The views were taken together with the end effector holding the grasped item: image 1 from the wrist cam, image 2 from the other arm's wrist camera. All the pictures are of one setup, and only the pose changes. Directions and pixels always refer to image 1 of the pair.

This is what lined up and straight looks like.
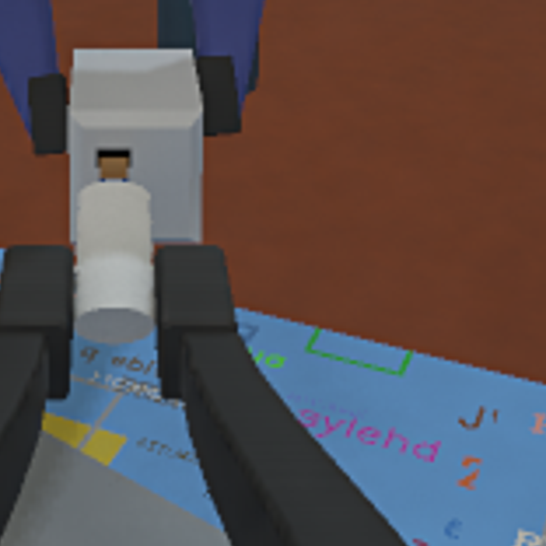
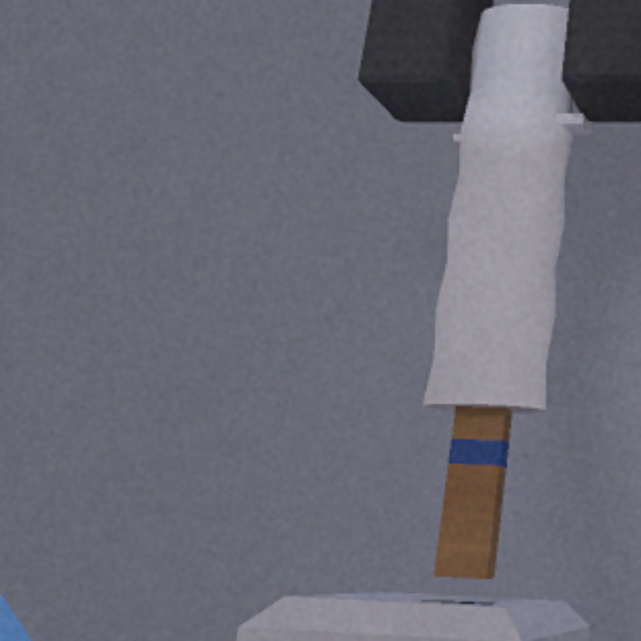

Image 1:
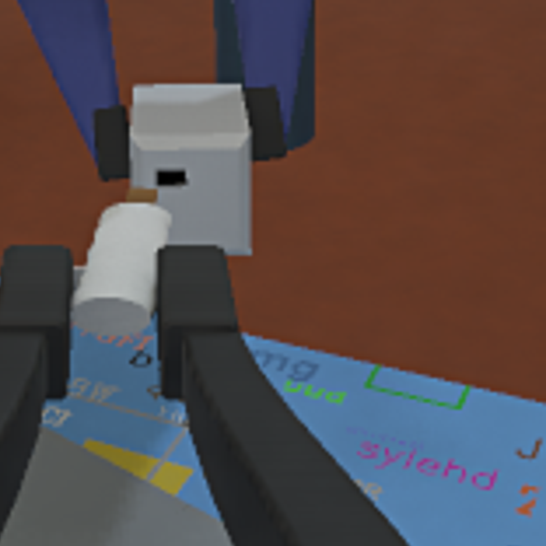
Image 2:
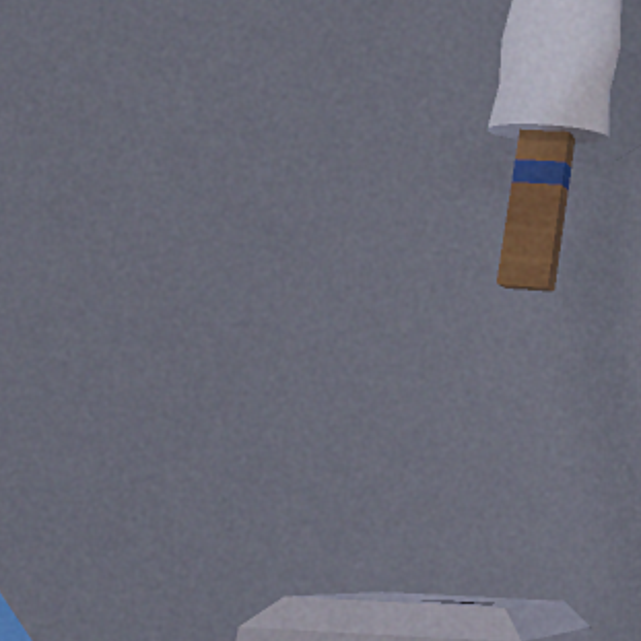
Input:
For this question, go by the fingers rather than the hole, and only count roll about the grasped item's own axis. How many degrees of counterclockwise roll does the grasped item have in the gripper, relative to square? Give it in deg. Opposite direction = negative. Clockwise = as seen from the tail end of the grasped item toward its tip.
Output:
-0.4

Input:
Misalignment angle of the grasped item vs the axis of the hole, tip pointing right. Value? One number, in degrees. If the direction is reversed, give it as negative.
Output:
3.5
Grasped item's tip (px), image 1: (143,193)
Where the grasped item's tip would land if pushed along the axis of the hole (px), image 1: (145,144)

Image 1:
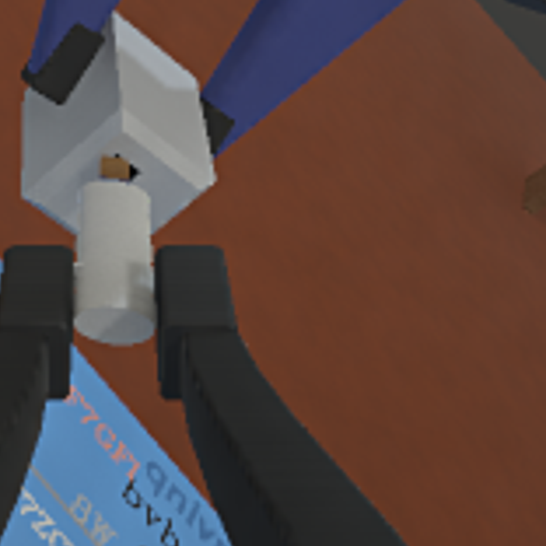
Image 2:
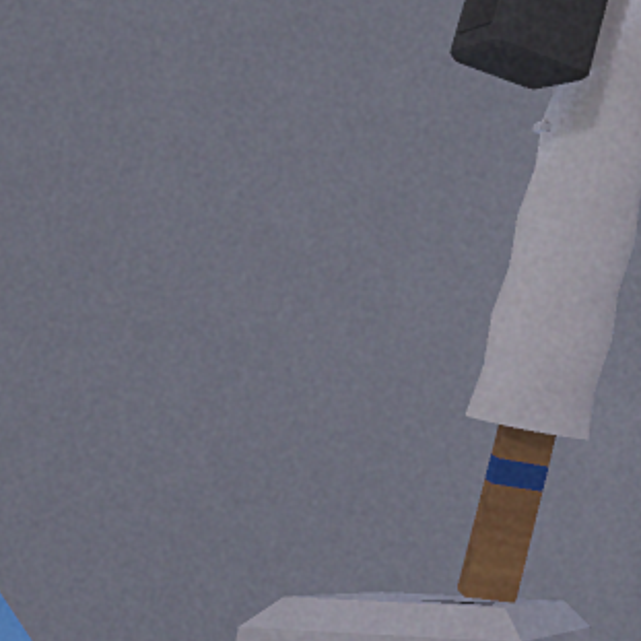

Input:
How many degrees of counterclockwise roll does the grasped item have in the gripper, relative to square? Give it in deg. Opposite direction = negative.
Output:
-8.2

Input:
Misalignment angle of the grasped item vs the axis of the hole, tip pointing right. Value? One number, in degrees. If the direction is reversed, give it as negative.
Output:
1.7
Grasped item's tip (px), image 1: (113,162)
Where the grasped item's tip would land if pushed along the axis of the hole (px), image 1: (113,161)

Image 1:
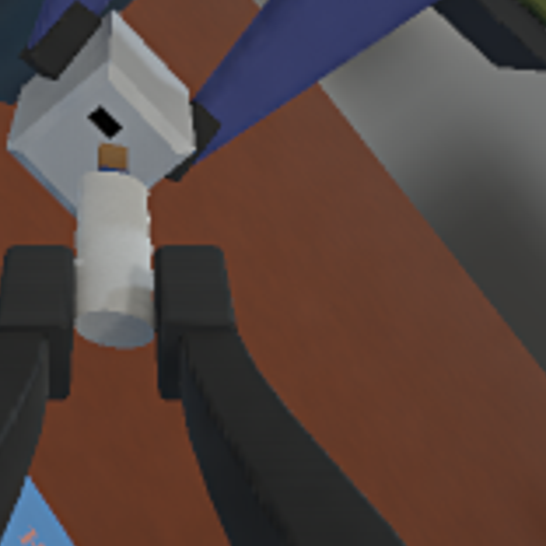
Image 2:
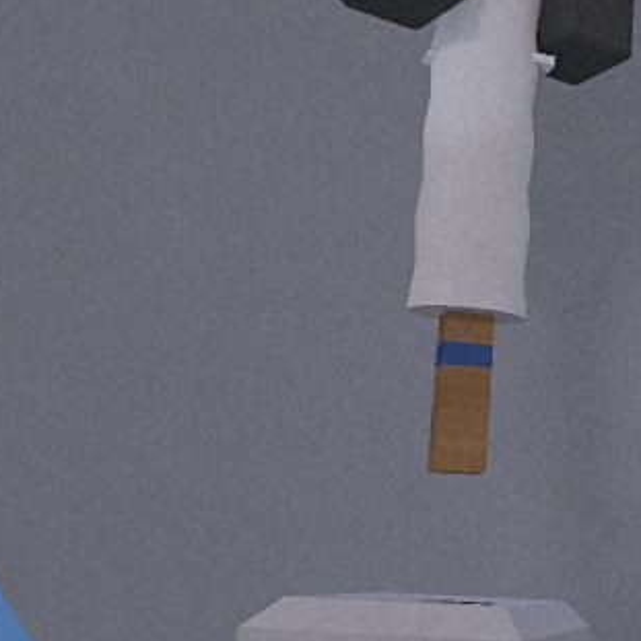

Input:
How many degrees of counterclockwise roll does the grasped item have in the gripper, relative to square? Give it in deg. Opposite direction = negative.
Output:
-11.7

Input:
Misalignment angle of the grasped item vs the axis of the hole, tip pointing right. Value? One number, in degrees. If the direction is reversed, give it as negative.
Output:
-1.6
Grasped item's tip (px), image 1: (112,149)
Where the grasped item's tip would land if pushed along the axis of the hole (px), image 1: (113,128)

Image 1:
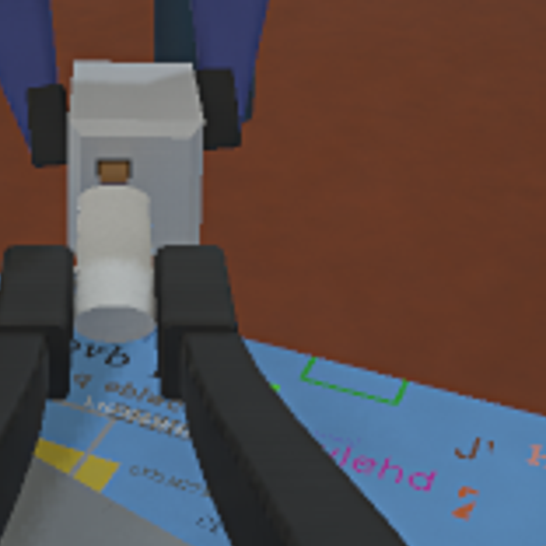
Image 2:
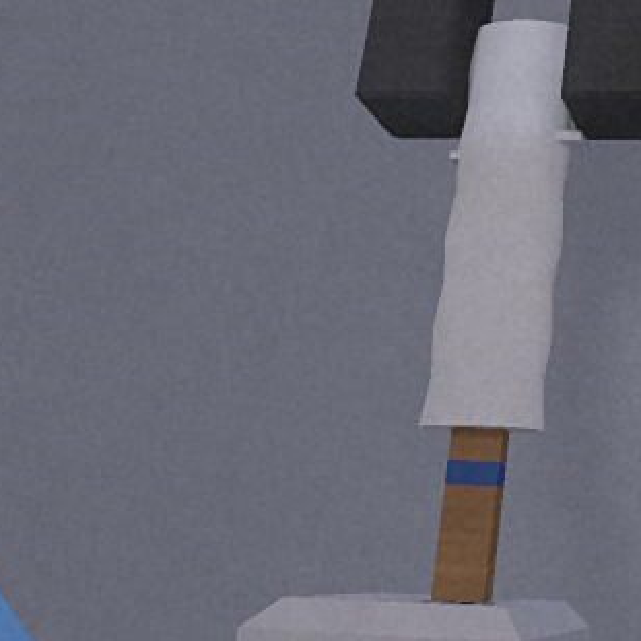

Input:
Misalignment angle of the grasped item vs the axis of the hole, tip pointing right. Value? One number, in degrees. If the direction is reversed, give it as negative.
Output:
-0.1
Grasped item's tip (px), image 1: (113,168)
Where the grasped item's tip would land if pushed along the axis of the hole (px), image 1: (113,168)

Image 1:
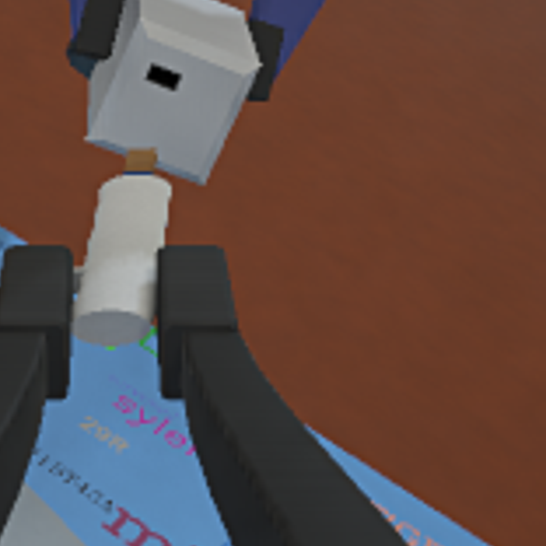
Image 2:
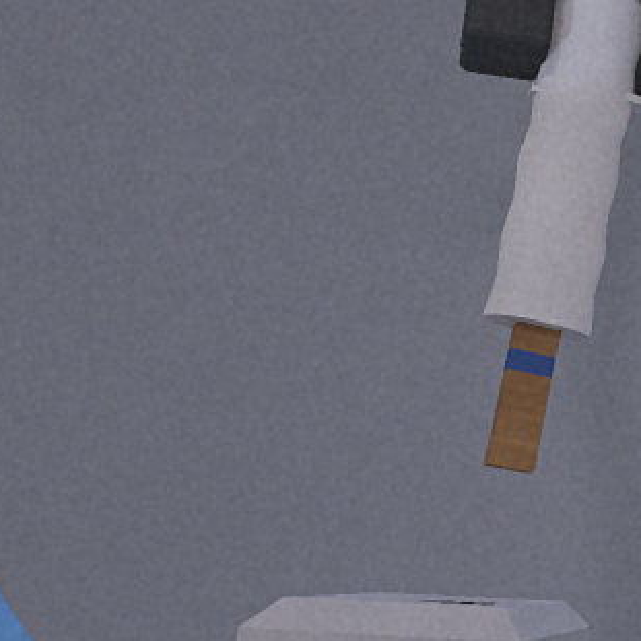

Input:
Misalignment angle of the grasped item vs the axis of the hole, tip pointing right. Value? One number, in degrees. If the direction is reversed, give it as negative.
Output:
5.8
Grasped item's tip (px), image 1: (143,153)
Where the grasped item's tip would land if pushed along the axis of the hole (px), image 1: (141,128)
